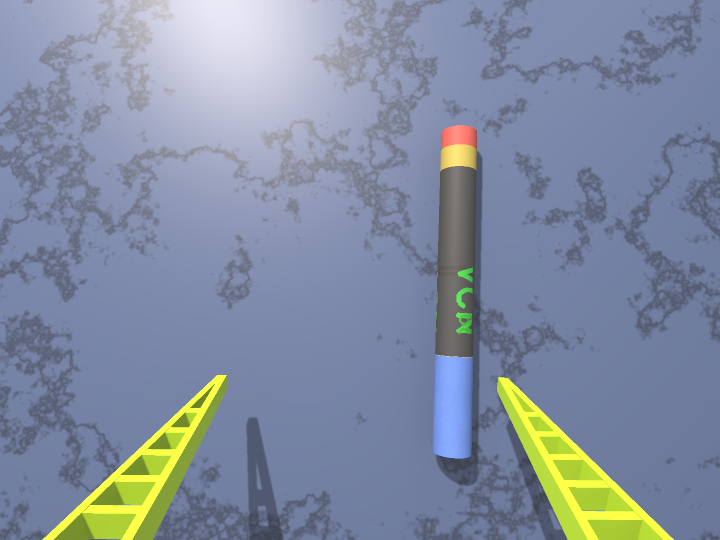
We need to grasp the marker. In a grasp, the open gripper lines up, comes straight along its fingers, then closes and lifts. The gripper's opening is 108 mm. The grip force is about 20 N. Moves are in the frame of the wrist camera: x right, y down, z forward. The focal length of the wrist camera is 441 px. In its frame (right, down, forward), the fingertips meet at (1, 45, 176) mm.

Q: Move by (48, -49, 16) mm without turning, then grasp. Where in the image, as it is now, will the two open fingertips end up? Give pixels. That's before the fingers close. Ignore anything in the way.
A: (348, 261) and (596, 263)

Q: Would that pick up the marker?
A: Yes.

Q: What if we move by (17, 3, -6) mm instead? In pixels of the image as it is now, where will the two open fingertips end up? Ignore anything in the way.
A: (266, 392) and (545, 395)
